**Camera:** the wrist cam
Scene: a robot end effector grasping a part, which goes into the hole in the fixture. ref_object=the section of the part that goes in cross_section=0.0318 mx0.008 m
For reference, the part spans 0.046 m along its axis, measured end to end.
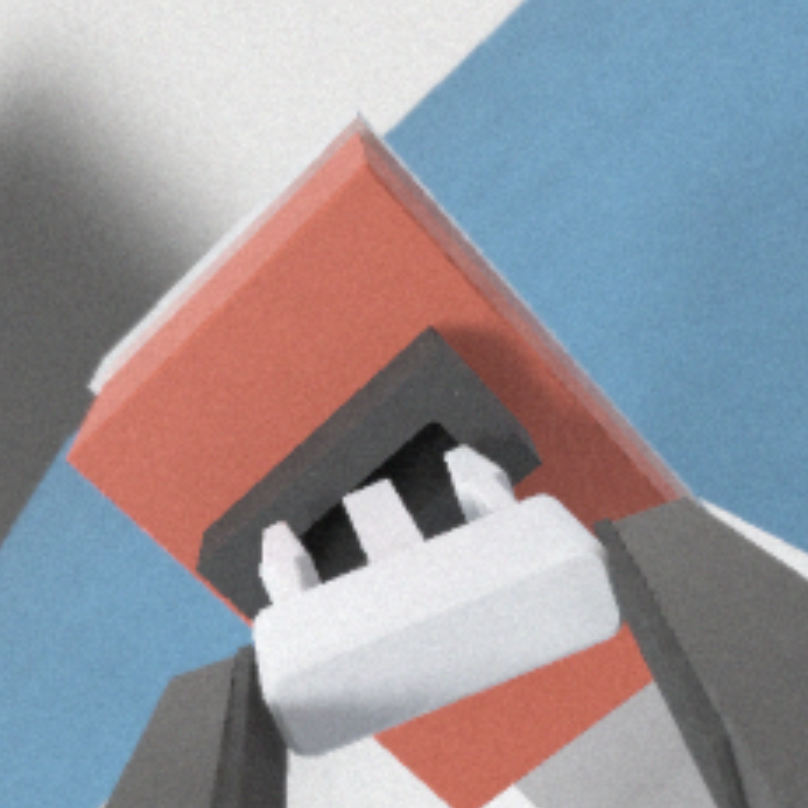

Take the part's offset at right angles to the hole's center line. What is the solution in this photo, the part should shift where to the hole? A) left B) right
A
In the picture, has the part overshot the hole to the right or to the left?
It has overshot to the right.
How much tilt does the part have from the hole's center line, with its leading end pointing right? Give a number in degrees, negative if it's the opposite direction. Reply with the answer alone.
-6
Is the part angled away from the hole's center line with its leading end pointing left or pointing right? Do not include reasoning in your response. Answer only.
Left
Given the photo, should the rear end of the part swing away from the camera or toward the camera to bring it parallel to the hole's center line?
Away
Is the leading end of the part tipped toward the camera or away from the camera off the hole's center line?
Away
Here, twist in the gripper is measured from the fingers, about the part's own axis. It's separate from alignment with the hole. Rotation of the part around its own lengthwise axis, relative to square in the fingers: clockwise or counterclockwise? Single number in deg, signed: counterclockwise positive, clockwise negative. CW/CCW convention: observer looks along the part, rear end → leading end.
0
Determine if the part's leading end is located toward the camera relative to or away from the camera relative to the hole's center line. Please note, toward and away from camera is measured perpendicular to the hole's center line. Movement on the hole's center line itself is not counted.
Toward
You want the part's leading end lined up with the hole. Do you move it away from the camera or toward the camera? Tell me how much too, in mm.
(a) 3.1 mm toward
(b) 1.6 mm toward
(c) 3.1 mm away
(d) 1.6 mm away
c
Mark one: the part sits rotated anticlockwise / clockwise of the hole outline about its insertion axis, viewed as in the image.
clockwise
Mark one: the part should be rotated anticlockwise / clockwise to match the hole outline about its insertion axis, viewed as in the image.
anticlockwise
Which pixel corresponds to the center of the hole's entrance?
(365, 518)
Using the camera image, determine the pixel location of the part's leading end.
(375, 514)
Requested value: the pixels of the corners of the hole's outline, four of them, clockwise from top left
(258, 572), (434, 416), (477, 461), (301, 612)
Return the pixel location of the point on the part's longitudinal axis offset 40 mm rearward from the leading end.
(435, 632)
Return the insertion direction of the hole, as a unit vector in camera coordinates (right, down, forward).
[0.00, -0.45, 0.89]
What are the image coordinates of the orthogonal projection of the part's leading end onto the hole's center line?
(367, 537)
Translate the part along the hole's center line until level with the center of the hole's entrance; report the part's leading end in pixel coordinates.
(372, 495)
